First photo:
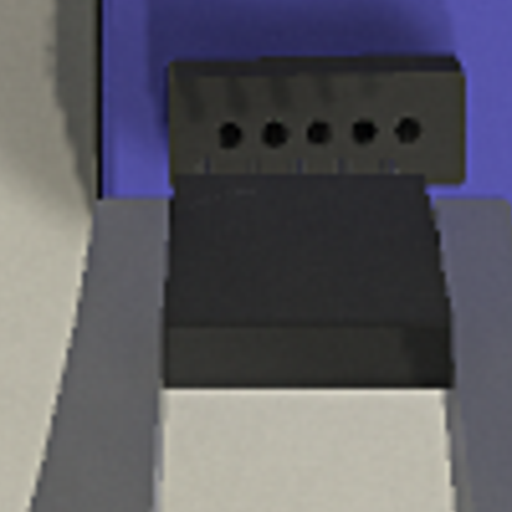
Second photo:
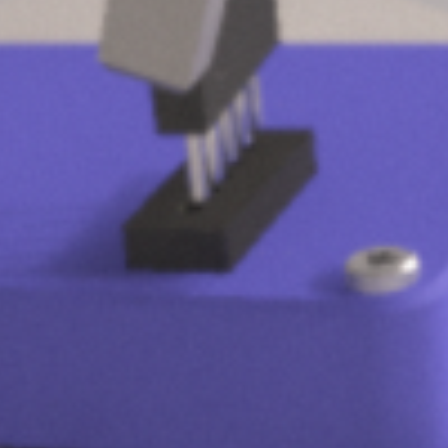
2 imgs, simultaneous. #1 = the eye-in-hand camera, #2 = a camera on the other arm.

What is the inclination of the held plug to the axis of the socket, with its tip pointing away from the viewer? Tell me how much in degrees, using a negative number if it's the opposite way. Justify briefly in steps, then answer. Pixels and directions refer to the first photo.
Tip at [297, 165]
20 mm back along its center line: [304, 287]
If it were straight, that would be at [324, 287]
The difference has a component of 4.5 px toward the viewer
At about 14.08 px/mm, that's 4.5 / 14.08 = 0.3 mm
Its rear end leans asin(0.3 / 20) = 1° that way, so its tip points away from the viewer
Final answer: 1

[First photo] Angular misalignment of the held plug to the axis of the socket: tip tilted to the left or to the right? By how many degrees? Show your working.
Tip at [297, 165]
20 mm back along its center line: [304, 287]
If it were straight, that would be at [324, 287]
The difference has a component of 20.2 px to the left
At about 14.81 px/mm, that's 20.2 / 14.81 = 1.4 mm
Its rear end leans asin(1.4 / 20) = 4° that way, so its tip points to the right
Final answer: right, 4 deg

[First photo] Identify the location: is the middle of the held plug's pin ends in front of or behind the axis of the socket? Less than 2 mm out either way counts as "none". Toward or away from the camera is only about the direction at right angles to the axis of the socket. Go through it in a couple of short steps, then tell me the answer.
The first photo: tip at [297, 165], socket at [318, 132]
The second photo: tip at [228, 159], socket at [220, 176]
Let g be the gap along the axis, d the offset away from the first photo's camera, and s the offset to the right in the first photo
s ≈ -2.2 mm
In the first photo it looks 1.9 mm out along the axis: 0.39 g + 0.92 d + 0.02 s = 1.9
In the second photo it looks 1.3 mm out along the axis: 0.94 g - 0.05 d + 0.35 s = 1.3
Solving: g = 2.3 mm, d = 1.2 mm
Final answer: none

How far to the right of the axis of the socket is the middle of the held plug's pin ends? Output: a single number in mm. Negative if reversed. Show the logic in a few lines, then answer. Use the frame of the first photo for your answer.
Tip at [297, 165], socket at [318, 132]
Gap along the axis ≈ 2.3 mm
Pushed straight in, it lands at [295, 153]
Its miss has a component of 27.9 px to the left
Scale that way ≈ 12.76 px/mm
Offset = 27.9 / 12.76 = 2.2 mm
Final answer: -2.2

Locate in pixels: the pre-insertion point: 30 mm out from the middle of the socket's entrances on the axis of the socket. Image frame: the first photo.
[366, 318]

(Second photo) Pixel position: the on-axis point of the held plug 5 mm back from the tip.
[221, 105]

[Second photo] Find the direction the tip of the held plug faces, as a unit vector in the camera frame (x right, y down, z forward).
[0.21, 0.83, 0.52]

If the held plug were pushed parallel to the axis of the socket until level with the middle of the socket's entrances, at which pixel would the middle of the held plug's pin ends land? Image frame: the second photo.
[230, 184]
